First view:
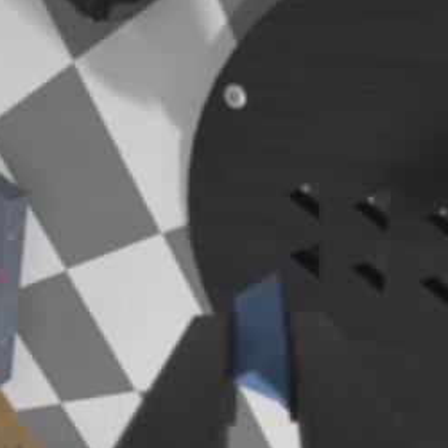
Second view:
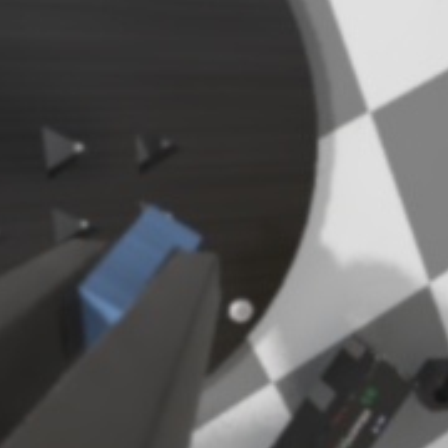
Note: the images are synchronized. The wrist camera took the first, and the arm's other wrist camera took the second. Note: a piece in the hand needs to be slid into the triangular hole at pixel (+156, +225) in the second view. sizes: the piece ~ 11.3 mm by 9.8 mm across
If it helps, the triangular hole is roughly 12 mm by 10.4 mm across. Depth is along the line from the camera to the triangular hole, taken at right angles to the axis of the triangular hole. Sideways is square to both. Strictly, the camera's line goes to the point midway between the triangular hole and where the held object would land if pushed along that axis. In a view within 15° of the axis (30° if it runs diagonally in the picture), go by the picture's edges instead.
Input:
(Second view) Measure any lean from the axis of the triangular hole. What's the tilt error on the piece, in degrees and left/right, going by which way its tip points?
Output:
32° right
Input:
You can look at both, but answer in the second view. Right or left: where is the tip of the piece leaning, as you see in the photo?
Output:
right
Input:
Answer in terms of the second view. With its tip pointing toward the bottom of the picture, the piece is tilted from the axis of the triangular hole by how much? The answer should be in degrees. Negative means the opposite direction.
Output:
-2
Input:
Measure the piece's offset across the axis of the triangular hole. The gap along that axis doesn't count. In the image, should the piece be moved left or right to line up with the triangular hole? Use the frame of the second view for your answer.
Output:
Right
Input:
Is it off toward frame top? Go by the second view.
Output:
Yes
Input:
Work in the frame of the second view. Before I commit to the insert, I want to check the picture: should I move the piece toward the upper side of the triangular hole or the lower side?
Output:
Move it toward the lower side in the picture.
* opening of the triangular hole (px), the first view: (308, 198)
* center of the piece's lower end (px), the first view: (263, 295)
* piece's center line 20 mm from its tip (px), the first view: (265, 334)
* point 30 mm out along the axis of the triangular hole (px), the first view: (250, 237)
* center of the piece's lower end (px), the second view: (169, 233)
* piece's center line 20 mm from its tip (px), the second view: (138, 275)
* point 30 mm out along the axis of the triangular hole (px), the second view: (195, 264)
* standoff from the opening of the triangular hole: 0.0379 m
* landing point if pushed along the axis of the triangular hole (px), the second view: (121, 186)
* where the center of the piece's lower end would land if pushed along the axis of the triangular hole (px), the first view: (333, 237)
